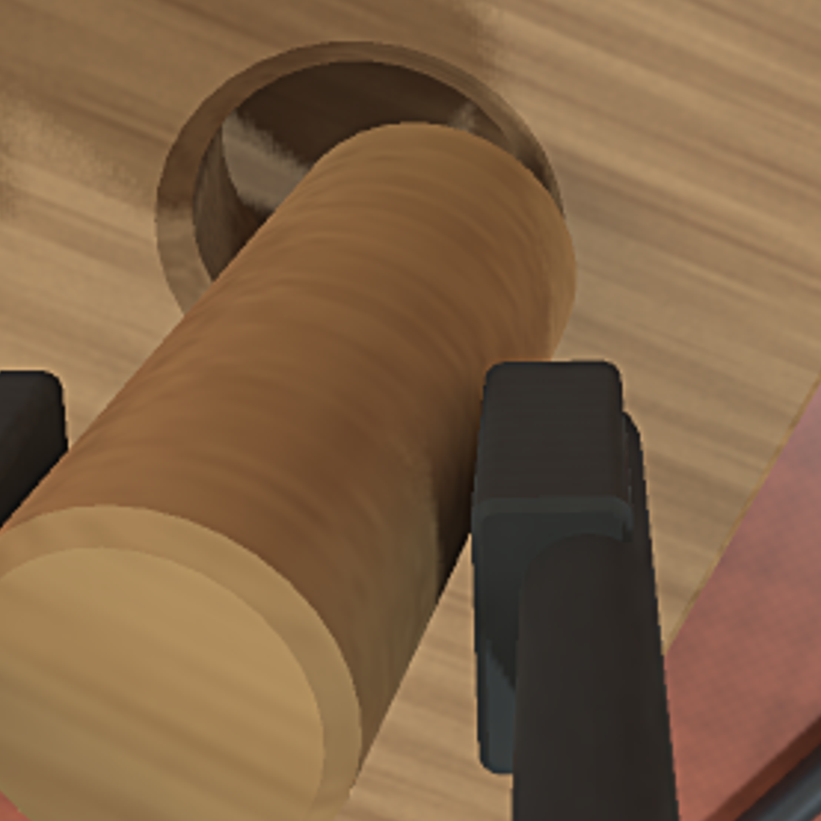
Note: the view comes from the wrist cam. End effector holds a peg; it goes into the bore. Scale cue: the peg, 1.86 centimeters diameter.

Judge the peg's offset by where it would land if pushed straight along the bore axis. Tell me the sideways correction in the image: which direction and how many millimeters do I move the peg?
Left, 4.7 mm
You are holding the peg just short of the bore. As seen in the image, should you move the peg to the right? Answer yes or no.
No
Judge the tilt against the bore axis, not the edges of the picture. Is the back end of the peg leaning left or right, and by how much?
Left, 12°
